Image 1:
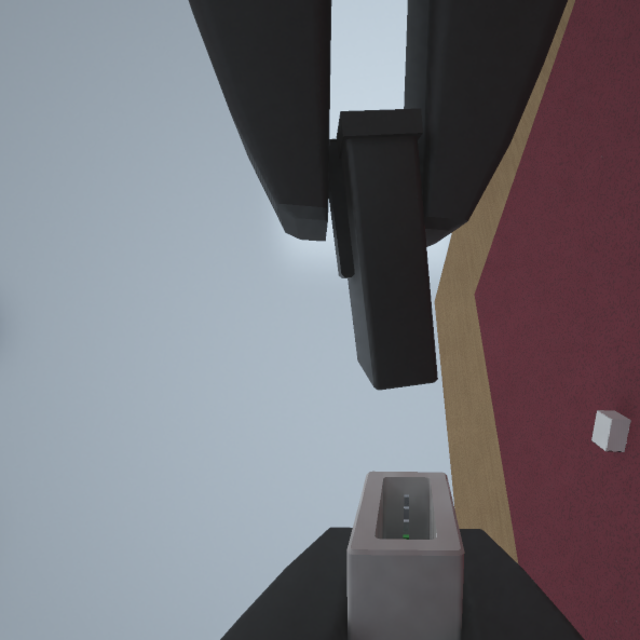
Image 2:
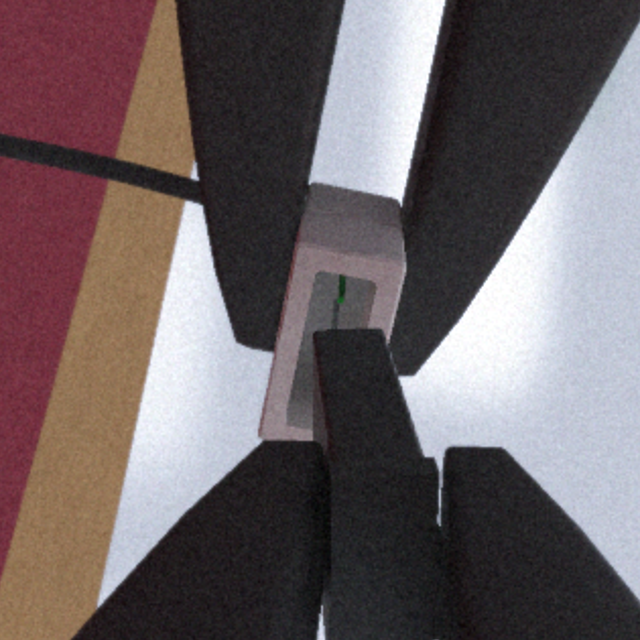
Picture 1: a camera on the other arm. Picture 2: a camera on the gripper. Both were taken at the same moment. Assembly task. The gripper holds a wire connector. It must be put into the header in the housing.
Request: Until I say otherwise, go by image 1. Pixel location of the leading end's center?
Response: [392, 370]

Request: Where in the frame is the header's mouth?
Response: [406, 503]

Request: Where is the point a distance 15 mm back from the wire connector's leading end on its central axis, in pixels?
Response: [378, 241]

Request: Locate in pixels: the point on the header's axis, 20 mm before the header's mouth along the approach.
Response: [408, 352]

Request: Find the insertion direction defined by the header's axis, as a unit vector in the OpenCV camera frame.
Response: [-0.02, 0.99, 0.16]

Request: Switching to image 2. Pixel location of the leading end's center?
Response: [347, 423]

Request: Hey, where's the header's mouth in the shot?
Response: [329, 355]

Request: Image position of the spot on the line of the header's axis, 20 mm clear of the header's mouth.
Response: [320, 457]

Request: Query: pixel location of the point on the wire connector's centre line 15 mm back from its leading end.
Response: [365, 521]

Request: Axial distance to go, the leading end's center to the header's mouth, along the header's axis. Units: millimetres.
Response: 18 mm

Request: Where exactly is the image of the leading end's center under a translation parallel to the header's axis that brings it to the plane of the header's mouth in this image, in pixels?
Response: [351, 336]

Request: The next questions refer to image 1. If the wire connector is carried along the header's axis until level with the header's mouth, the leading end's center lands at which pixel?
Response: [391, 512]

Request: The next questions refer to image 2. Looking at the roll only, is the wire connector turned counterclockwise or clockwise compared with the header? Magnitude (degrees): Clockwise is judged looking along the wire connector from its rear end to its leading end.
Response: 11 degrees counterclockwise

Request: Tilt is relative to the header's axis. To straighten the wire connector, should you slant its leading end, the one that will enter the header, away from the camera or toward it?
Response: toward

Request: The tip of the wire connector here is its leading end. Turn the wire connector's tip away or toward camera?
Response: toward

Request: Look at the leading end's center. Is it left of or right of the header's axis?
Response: Right

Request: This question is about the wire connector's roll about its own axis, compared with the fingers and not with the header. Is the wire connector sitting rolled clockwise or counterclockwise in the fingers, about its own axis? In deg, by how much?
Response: 0 degrees

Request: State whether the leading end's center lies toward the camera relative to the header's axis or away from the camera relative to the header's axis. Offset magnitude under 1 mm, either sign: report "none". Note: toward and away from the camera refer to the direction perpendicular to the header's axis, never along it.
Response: Toward

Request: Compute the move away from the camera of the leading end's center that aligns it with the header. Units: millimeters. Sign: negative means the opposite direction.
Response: 3
